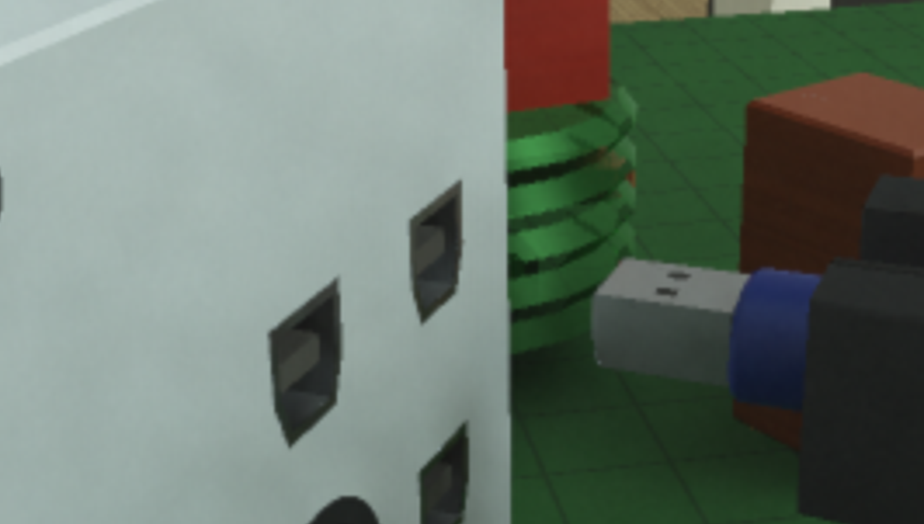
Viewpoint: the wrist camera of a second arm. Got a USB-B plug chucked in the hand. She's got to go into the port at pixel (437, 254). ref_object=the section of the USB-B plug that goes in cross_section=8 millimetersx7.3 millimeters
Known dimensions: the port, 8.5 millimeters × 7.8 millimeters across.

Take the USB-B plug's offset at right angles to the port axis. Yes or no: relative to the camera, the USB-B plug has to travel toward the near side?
Yes
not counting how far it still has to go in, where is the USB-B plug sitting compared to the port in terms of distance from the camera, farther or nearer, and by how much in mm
farther, 10.0 mm
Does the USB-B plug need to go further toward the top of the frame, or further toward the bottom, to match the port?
Further toward the top
